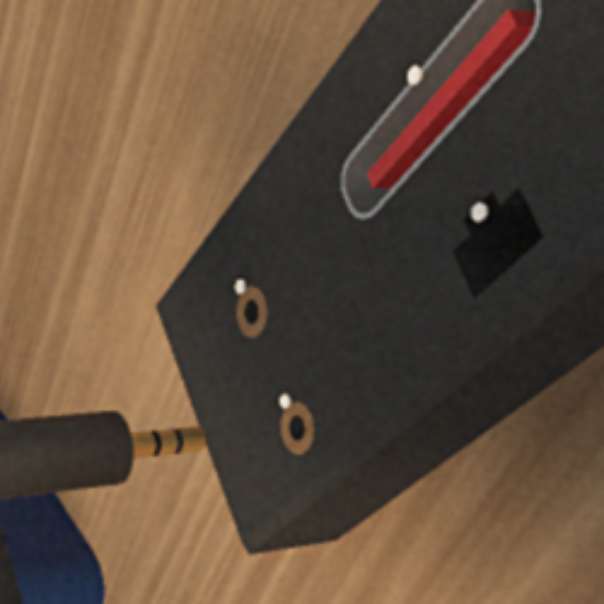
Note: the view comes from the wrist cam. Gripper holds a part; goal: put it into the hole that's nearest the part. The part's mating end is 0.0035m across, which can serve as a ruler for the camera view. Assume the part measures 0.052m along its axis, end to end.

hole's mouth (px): (297, 428)
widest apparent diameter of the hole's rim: 26 px
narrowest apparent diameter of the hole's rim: 16 px
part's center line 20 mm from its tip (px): (75, 451)
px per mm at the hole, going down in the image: 6.6
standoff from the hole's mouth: 2.1 cm
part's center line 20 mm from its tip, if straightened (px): (75, 451)
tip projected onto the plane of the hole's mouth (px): (321, 425)
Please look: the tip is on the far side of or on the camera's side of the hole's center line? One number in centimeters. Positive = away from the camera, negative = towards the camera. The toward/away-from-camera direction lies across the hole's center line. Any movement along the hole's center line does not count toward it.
-0.6
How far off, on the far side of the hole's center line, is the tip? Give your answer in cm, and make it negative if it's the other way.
-0.6
